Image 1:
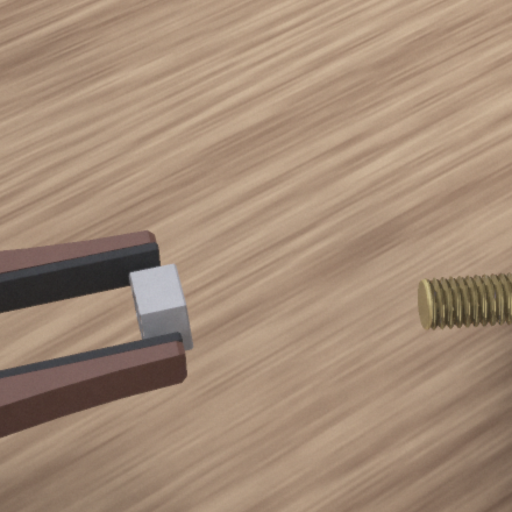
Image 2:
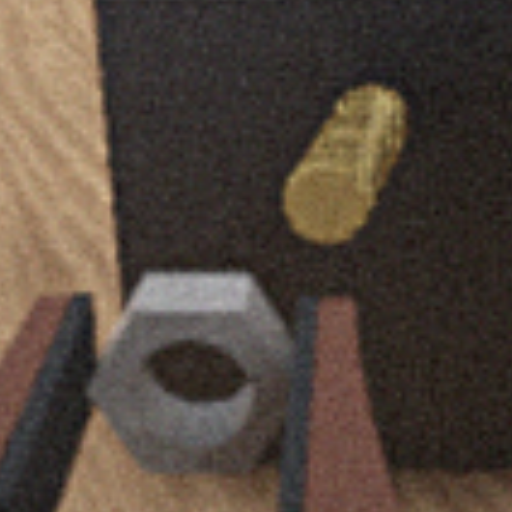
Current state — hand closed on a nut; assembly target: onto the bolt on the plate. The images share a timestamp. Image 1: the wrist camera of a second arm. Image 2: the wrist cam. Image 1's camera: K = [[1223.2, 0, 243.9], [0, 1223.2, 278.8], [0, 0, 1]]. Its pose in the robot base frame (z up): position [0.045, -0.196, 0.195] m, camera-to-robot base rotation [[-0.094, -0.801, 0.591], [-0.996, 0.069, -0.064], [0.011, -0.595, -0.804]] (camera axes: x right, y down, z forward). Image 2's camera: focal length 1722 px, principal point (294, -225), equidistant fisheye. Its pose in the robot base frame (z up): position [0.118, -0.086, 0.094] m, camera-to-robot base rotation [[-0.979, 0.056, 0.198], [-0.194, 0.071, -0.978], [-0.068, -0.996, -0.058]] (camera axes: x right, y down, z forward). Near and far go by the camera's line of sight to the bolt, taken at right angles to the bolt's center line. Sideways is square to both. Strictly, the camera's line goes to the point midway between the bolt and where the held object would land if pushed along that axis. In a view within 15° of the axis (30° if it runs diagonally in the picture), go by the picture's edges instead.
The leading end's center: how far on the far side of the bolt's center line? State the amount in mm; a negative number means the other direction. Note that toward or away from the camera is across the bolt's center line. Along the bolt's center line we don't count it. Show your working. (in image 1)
Image 1: leading end at (183, 307), bolt at (422, 304)
Image 2: leading end at (200, 354), bolt at (324, 204)
Let g be the gap along the axis, d the offset away from image 1's camera, and s the offset downward in image 1
s ≈ -2.2 mm
In image 1 it looks 35.3 mm out along the axis: 0.98 g + 0.21 d = 35.3
In image 2 it looks 14.1 mm out along the axis: 0.36 g + 0.93 d + 0.05 s = 14.1
Solving: g = 35.7 mm, d = 1.5 mm
So: 1.5
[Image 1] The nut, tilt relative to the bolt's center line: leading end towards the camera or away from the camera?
away
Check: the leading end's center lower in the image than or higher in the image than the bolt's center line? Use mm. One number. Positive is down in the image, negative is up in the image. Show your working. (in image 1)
Leading end at (183, 307), bolt at (422, 304)
Gap along the axis ≈ 35.8 mm
Pushed straight on, it lands at (419, 290)
Its miss has a component of 14.5 px up in the image
Scale that way ≈ 6.65 px/mm
Offset = 14.5 / 6.65 = 2.2 mm
So: -2.2
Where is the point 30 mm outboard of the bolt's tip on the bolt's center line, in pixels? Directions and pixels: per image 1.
(223, 318)
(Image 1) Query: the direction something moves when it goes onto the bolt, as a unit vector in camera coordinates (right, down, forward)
[1.00, -0.07, 0.06]
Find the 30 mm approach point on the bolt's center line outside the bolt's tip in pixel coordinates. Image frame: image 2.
(253, 325)
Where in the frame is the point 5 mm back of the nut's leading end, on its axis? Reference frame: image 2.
(194, 383)
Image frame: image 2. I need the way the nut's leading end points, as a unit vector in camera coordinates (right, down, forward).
[0.04, -0.09, 1.00]
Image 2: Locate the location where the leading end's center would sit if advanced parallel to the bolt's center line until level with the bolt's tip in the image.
(296, 204)
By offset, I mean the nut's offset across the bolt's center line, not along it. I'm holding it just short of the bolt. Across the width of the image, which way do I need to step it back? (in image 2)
To the right.
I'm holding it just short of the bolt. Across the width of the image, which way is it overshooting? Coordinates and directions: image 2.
To the left.
